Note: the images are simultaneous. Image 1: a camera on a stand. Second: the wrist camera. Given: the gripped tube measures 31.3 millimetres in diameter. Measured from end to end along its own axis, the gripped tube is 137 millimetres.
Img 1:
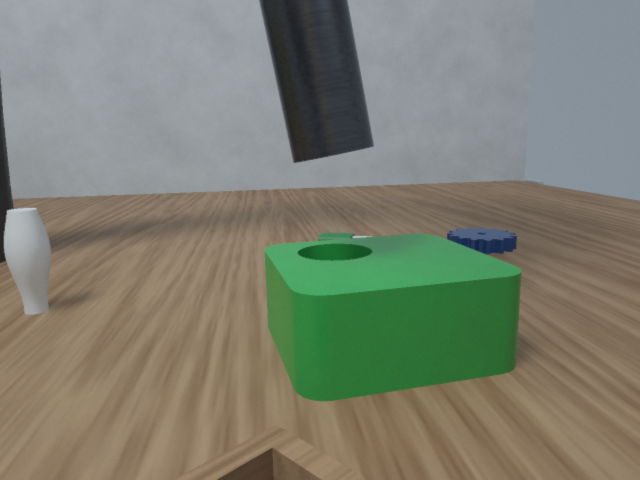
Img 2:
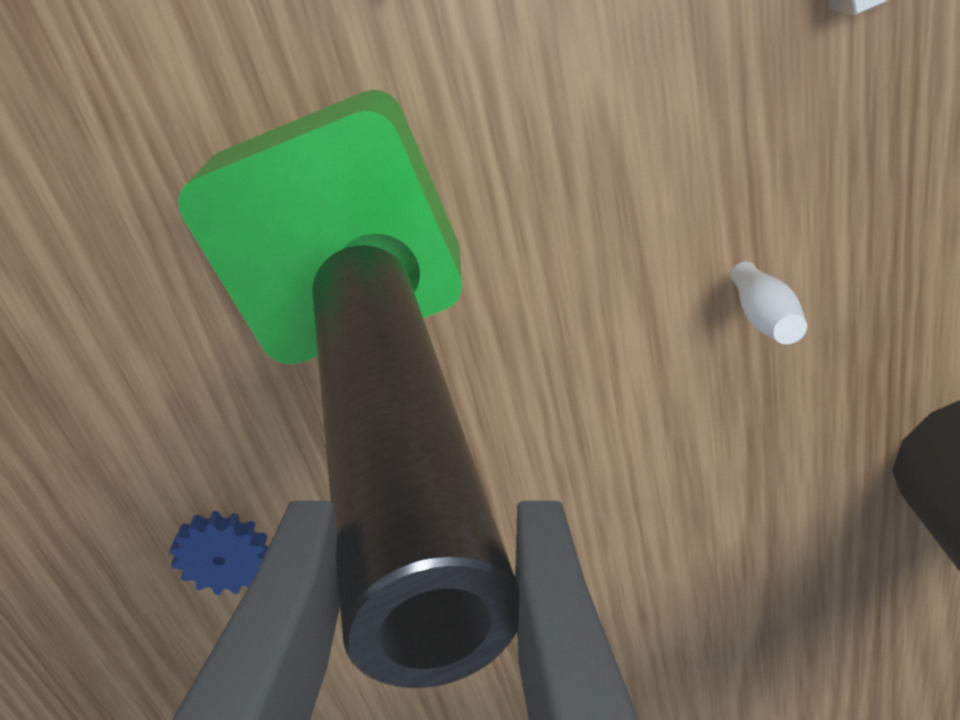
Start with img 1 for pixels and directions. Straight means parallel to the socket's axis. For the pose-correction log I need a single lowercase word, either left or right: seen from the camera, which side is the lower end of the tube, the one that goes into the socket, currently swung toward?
right
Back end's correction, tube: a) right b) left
a
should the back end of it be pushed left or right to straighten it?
right
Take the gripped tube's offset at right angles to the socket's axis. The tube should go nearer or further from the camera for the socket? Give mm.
Further, 12.0 mm.
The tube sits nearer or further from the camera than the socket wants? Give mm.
Nearer, 12.0 mm.
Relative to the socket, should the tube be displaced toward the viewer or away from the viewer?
Away from the viewer
